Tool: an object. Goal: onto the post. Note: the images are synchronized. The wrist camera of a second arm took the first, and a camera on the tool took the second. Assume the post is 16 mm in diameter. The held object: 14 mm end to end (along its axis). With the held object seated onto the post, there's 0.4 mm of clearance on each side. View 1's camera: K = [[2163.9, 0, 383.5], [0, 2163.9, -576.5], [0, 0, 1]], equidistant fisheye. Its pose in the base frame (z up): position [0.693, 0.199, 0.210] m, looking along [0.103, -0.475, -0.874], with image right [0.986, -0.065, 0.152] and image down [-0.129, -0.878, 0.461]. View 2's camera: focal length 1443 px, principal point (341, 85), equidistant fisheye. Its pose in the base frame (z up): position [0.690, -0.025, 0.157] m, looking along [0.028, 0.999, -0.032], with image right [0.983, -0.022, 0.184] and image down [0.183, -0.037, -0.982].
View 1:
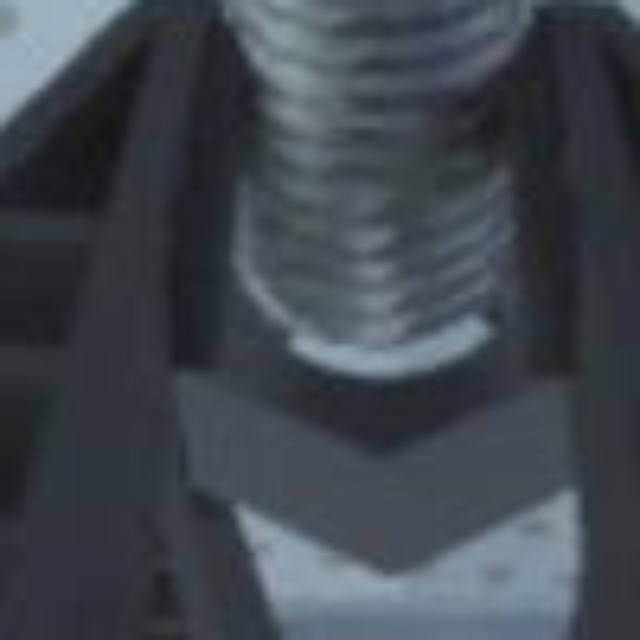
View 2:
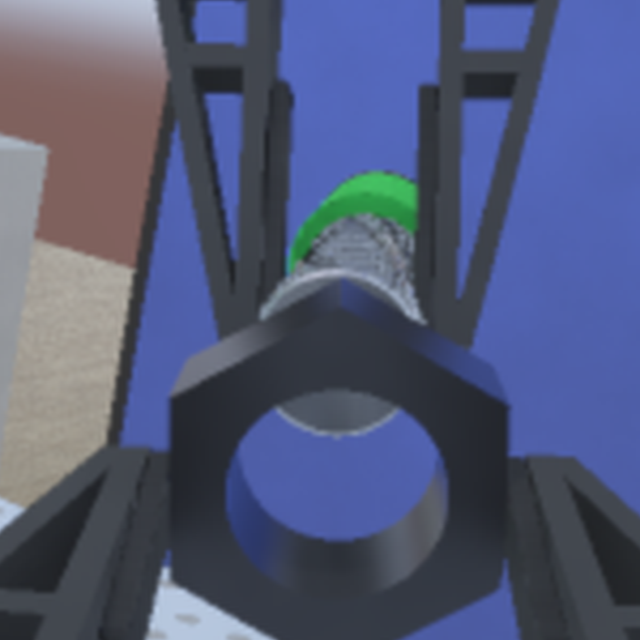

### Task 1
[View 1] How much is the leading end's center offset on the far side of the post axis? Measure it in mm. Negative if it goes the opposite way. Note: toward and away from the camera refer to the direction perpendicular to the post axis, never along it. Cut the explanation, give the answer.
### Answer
6.5
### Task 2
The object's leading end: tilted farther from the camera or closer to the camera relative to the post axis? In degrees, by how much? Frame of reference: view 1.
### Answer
2° closer
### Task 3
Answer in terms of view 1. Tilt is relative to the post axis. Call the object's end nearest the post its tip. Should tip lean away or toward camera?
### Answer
away
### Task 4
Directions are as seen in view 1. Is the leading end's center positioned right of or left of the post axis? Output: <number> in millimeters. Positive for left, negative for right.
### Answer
-0.7
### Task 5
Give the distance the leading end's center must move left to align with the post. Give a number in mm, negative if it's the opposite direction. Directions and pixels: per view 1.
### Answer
0.7
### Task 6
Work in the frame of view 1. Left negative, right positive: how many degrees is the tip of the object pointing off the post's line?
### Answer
-3°
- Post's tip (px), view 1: (373, 255)
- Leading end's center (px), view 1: (385, 266)
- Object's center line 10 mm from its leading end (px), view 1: (391, 361)
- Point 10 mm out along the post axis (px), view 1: (371, 364)
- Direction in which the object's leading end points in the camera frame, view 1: [-0.04, -0.88, -0.47]
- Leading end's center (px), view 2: (338, 447)
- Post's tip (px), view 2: (336, 354)
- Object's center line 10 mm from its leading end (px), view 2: (337, 483)
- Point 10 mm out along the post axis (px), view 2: (329, 376)
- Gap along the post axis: 8.2 mm
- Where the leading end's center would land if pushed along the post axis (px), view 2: (343, 425)
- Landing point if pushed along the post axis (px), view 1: (388, 175)
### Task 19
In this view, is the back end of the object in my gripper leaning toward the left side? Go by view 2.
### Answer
No
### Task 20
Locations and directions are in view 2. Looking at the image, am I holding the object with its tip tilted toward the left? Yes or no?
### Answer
Yes
